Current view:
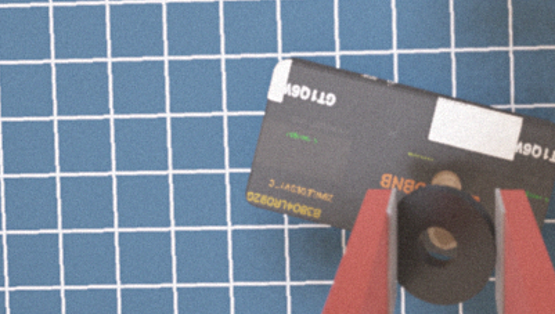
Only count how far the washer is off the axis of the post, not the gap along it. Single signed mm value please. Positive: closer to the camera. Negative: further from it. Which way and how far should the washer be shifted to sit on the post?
-0.8
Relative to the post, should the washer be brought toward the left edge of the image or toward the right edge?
It should be brought toward the right edge.
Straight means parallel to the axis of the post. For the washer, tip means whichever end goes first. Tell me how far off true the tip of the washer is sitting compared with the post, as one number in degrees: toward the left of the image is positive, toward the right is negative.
-14°
